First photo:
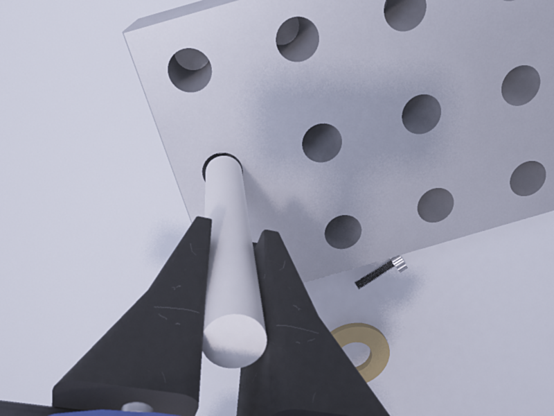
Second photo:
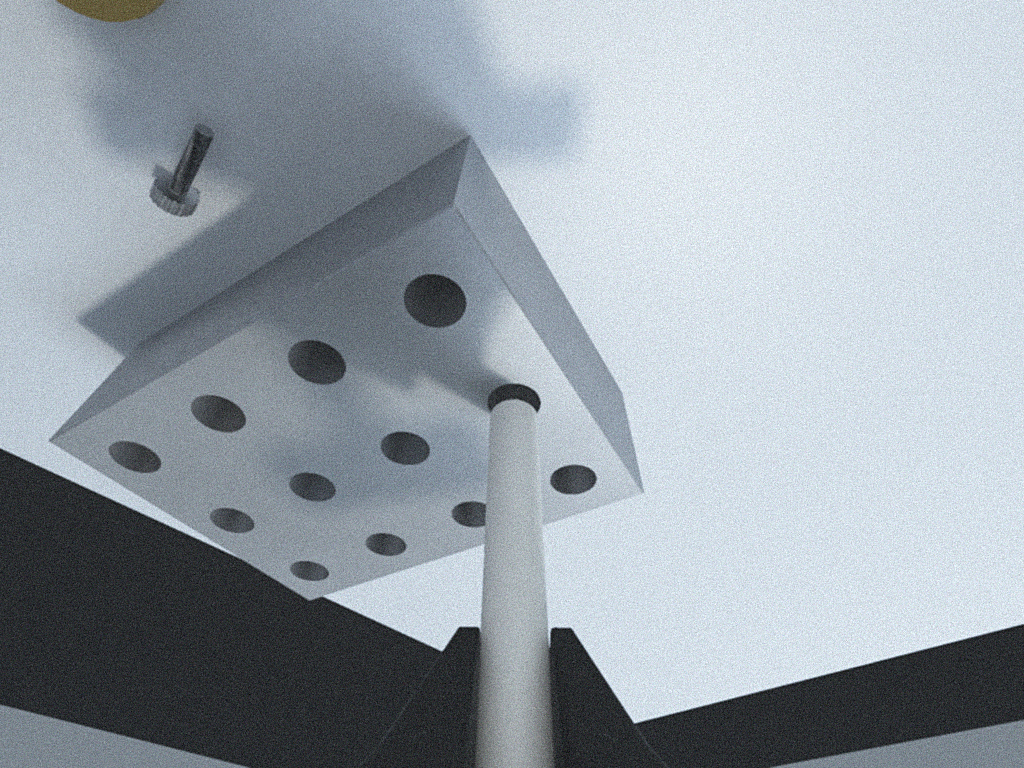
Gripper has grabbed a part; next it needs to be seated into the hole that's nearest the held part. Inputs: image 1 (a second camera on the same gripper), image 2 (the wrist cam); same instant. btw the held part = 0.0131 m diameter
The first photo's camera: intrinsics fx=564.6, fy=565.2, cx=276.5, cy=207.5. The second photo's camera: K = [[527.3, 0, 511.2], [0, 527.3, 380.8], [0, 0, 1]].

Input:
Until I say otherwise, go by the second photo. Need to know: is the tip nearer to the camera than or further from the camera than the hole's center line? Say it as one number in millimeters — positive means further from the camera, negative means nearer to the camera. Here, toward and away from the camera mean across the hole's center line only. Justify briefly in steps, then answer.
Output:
The second photo: tip at (513, 414), hole at (514, 403)
The first photo: tip at (223, 172), hole at (222, 171)
Let g be the gap along the axis, d the offset away from the second photo's camera, and s the offset to the right in the second photo
s ≈ -0.1 mm
In the second photo it looks 3.1 mm out along the axis: 0.68 g + 0.74 d = 3.1
In the first photo it looks 0.2 mm out along the axis: 0.34 g - 0.89 d - 0.29 s = 0.2
Solving: g = 3.4 mm, d = 1.1 mm
=> 1.1
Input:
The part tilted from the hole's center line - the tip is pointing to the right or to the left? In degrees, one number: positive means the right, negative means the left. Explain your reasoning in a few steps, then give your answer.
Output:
Tip at (513, 414)
50 mm back along its center line: (514, 583)
If it were straight, that would be at (511, 583)
The difference has a component of 2.9 px to the right
At about 4.84 px/mm, that's 2.9 / 4.84 = 0.6 mm
Its back end leans asin(0.6 / 50) = 1° that way, so its tip points to the left
=> -1
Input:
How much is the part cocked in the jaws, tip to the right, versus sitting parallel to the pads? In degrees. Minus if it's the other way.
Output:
-1
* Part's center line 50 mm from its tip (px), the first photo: (227, 230)
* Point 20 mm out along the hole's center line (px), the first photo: (224, 191)
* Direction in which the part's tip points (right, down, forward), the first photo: [-0.11, -0.39, 0.92]
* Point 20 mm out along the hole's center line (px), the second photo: (513, 457)
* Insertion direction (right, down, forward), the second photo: [0.01, -0.65, 0.76]
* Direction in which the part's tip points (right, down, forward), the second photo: [0.00, -0.65, 0.76]
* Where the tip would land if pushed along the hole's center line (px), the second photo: (513, 406)
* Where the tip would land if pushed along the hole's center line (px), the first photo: (223, 169)
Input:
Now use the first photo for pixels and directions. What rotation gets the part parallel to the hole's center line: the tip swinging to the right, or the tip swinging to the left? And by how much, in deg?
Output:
Left, 1°
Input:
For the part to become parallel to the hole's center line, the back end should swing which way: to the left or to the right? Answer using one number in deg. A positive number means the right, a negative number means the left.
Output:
1
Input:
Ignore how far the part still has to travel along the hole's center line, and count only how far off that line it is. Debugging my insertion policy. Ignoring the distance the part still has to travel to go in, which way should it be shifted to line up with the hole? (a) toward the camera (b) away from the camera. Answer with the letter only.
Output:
b
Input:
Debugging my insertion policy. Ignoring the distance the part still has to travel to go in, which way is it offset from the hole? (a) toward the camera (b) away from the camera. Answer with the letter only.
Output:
a
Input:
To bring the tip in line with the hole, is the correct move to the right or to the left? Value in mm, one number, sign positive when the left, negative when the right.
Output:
0.4
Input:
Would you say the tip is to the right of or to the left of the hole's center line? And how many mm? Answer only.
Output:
Right, 0.4 mm
